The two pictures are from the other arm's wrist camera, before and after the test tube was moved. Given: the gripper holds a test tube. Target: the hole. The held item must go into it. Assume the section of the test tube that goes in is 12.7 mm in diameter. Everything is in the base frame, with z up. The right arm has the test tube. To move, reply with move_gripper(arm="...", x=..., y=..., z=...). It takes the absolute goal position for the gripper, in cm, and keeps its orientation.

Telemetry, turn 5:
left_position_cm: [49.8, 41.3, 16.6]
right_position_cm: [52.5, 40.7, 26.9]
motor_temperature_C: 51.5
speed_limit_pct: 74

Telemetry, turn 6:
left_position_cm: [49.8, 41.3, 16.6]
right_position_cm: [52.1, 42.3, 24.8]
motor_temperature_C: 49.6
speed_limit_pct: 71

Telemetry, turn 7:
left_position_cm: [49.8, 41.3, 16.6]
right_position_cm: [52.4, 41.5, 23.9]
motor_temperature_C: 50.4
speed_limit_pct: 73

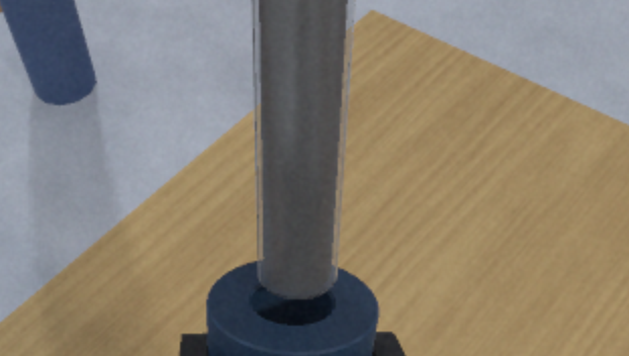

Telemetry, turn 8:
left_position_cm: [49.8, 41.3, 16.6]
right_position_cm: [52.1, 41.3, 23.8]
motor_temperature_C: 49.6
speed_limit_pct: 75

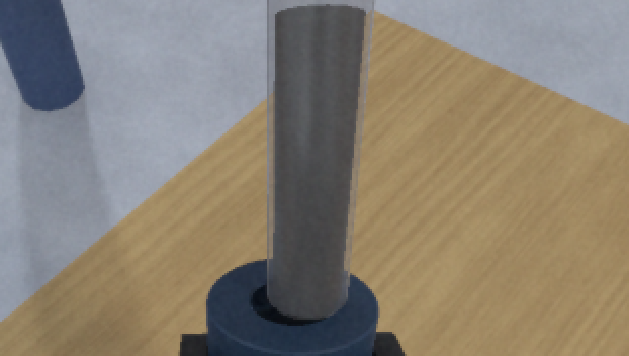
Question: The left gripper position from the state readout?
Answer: [49.8, 41.3, 16.6]
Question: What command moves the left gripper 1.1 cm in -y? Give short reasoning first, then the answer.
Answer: Now at [49.8, 41.3, 16.6]
Move by [0.0, -1.1, 0.0]
x: 49.8 + 0.0 = 49.8
y: 41.3 - 1.1 = 40.2
z: 16.6 + 0.0 = 16.6
So: move_gripper(arm="left", x=49.8, y=40.2, z=16.6)
